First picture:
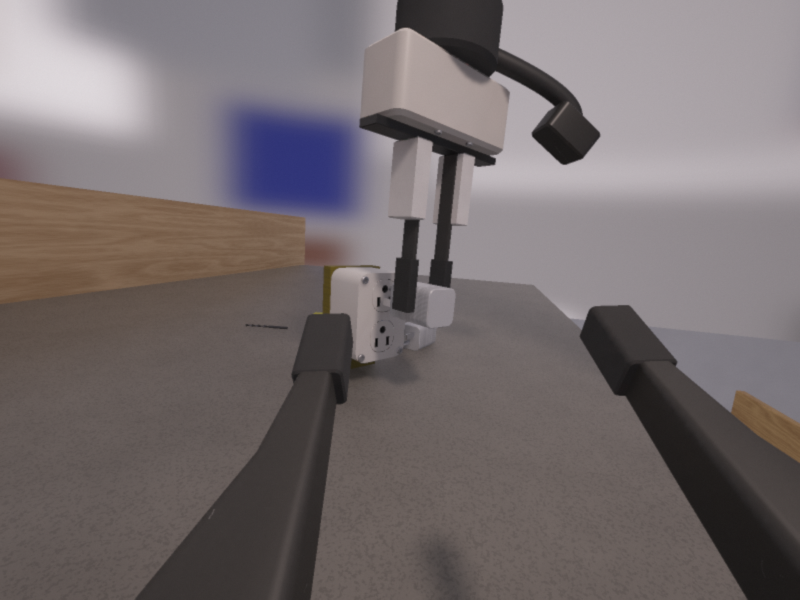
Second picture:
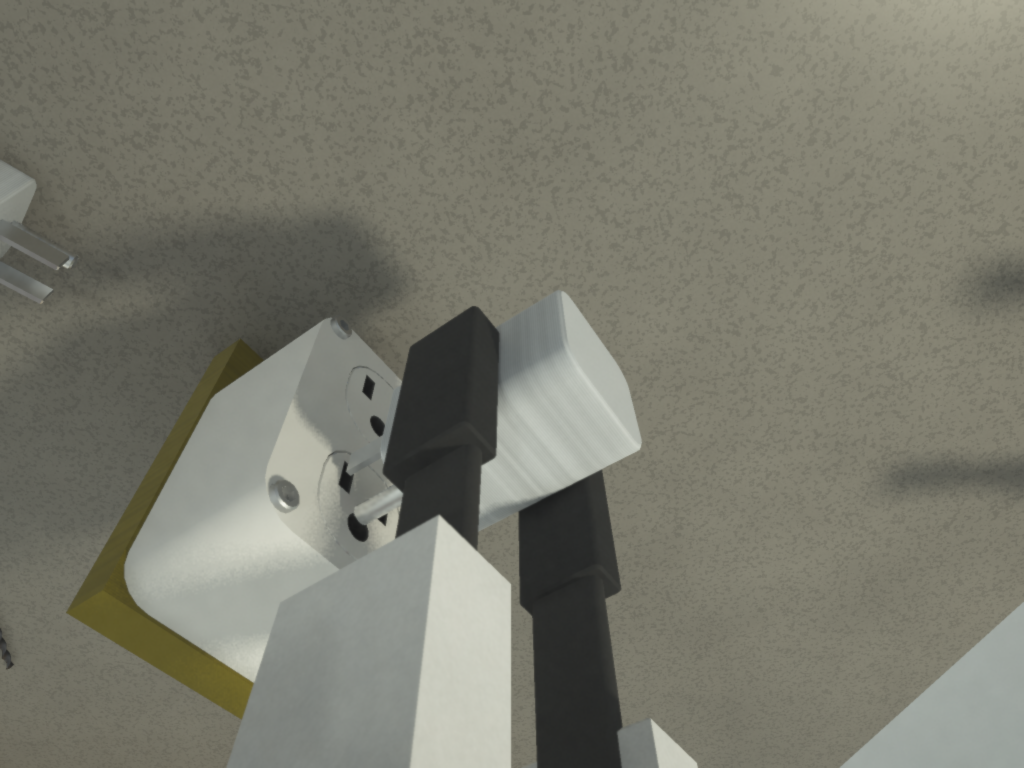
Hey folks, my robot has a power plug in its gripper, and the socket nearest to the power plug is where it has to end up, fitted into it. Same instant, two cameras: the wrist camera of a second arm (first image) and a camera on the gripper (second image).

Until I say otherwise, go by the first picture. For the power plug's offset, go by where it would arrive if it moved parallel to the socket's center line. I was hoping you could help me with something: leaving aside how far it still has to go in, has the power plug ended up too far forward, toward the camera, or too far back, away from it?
back
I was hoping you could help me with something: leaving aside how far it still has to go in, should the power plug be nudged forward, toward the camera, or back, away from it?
forward
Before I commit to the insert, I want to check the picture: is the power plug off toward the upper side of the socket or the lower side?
It's off toward the upper side in the picture.
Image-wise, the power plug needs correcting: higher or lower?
Lower
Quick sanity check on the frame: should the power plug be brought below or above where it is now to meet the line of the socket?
Below
